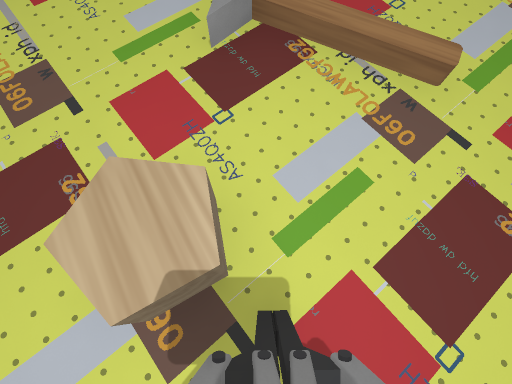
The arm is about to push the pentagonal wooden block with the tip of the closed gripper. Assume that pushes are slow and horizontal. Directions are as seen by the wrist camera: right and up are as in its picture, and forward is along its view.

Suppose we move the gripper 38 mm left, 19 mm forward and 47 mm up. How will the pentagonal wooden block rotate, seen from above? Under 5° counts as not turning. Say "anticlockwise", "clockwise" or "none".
anticlockwise

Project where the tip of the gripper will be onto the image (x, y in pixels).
(202, 219)

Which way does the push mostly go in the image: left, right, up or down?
up

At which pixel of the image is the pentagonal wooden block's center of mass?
(154, 237)
